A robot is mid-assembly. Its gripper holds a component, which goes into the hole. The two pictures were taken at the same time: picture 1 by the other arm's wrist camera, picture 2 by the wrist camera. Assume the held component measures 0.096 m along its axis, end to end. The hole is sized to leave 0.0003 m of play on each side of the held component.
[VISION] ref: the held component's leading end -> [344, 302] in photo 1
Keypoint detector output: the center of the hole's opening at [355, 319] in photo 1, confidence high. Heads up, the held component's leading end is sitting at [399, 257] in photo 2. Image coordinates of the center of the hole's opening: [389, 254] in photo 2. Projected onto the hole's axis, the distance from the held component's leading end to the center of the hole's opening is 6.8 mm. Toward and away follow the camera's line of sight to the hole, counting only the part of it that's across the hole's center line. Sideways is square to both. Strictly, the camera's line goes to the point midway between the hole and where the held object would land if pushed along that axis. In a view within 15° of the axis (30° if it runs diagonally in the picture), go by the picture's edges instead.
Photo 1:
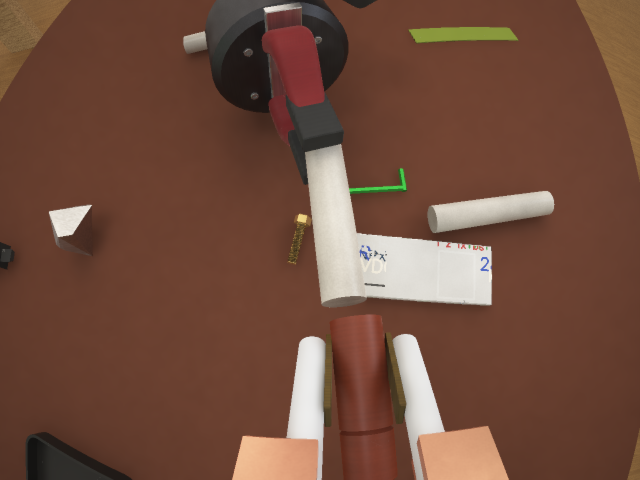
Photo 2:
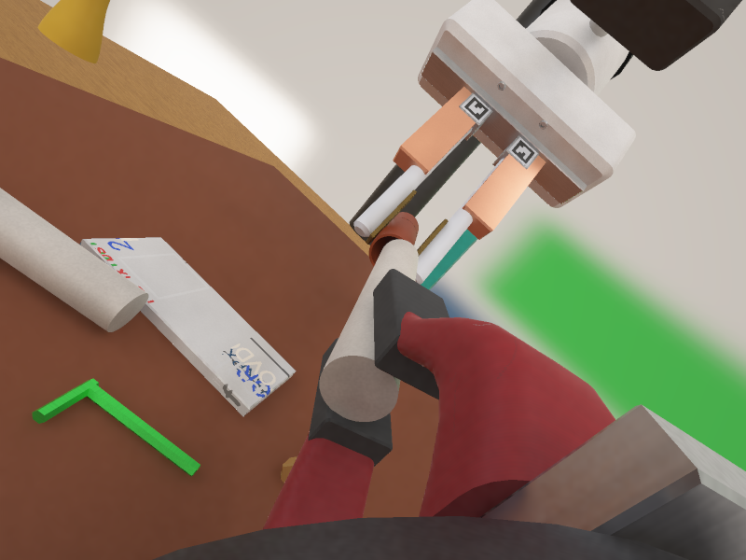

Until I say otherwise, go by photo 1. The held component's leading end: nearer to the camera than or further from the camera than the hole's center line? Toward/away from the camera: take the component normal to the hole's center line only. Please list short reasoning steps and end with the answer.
Photo 1: tip at [344, 302], hole at [355, 319]
Photo 2: tip at [399, 257], hole at [389, 254]
Let g be the gap along the axis, d the offset away from photo 1's camera, and s the offset to the right in photo 1
s ≈ -3.6 mm
In photo 1 it looks 7.4 mm out along the axis: 0.99 g - 0.16 d = 7.4
In photo 2 it looks -0.7 mm out along the axis: 0.3 g + 0.91 d - 0.3 s = -0.7
Solving: g = 6.8 mm, d = -4.2 mm
=> Nearer

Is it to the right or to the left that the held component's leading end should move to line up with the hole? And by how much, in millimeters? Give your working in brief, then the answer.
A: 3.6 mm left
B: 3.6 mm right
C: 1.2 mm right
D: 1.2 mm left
Tip at [344, 302], hole at [355, 319]
Gap along the axis ≈ 6.8 mm
Pushed straight in, it lands at [346, 319]
Its miss has a component of 9.4 px to the left
Scale that way ≈ 2.59 px/mm
Offset = 9.4 / 2.59 = 3.6 mm
=> B

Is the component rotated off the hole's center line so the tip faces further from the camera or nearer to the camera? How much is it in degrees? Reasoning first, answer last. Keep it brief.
Tip at [344, 302]
50 mm back along its center line: [329, 190]
If it were straight, that would be at [332, 190]
The difference has a component of 0.2 px further from the camera
At about 1.16 px/mm, that's 0.2 / 1.16 = 0.2 mm
Its back end leans asin(0.2 / 50) = 0° that way
=> 0 degrees

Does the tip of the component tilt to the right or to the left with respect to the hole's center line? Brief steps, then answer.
Tip at [344, 302]
50 mm back along its center line: [329, 190]
If it were straight, that would be at [332, 190]
The difference has a component of 3.1 px to the left
At about 2.27 px/mm, that's 3.1 / 2.27 = 1.4 mm
Its back end leans asin(1.4 / 50) = 2° that way, so its tip points to the right
=> Right

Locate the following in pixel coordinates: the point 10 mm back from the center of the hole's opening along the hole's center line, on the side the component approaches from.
[352, 295]

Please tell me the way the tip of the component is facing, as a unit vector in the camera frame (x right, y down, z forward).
[0.11, 0.91, -0.40]

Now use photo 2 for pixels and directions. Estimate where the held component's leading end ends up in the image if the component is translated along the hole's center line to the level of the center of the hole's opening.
[401, 253]

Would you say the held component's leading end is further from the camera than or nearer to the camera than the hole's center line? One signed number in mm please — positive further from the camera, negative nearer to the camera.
-2.7

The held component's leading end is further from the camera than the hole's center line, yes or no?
No

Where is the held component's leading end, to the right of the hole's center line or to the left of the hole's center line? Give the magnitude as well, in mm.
4.9 mm right

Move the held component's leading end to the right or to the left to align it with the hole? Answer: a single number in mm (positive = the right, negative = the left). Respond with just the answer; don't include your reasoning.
-4.9
